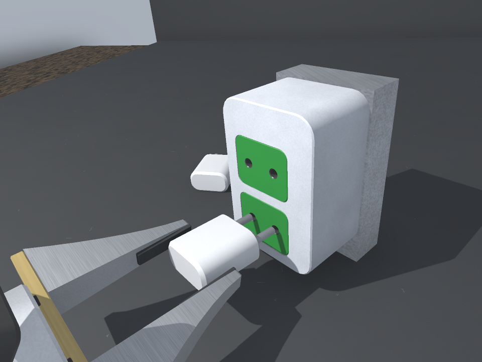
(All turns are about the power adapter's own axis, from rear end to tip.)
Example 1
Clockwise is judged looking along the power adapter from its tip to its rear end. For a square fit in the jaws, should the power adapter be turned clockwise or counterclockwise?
Counterclockwise
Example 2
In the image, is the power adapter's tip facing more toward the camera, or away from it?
Away
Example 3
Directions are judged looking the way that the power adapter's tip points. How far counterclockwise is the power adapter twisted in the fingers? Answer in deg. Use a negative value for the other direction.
14
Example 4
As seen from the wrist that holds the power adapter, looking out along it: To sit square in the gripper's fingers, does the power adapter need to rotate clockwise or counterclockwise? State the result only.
Clockwise
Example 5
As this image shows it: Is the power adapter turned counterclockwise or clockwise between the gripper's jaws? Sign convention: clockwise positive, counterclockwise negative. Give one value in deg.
-14
